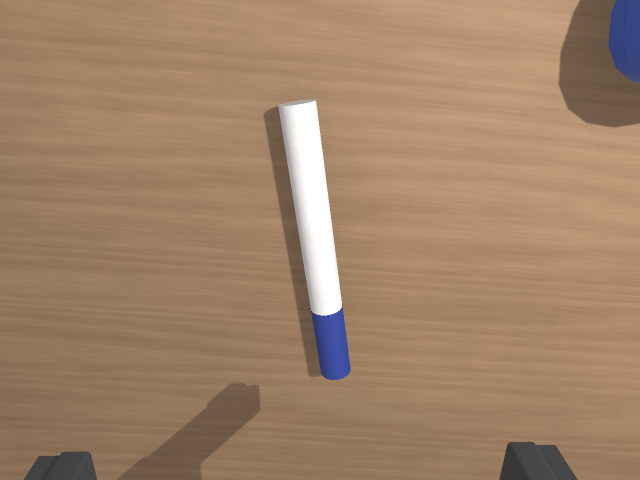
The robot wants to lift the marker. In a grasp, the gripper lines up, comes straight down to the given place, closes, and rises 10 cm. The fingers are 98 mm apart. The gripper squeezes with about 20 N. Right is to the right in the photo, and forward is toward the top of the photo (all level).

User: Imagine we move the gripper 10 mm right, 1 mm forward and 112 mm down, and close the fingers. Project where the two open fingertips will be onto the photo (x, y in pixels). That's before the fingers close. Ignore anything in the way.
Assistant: [217, 266] and [425, 264]

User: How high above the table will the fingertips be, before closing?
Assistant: 13 mm

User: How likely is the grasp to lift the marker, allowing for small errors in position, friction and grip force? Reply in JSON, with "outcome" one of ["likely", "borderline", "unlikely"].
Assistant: {"outcome": "unlikely"}

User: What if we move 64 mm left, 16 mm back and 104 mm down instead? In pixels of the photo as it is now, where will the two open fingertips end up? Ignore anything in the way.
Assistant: [56, 309] and [270, 307]

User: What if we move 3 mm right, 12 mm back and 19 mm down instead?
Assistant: [144, 448] and [480, 441]

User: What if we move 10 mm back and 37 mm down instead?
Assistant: [150, 398] and [451, 393]

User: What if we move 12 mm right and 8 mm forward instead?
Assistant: [145, 450] and [556, 441]

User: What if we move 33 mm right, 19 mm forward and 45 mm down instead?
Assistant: [250, 306] and [552, 303]
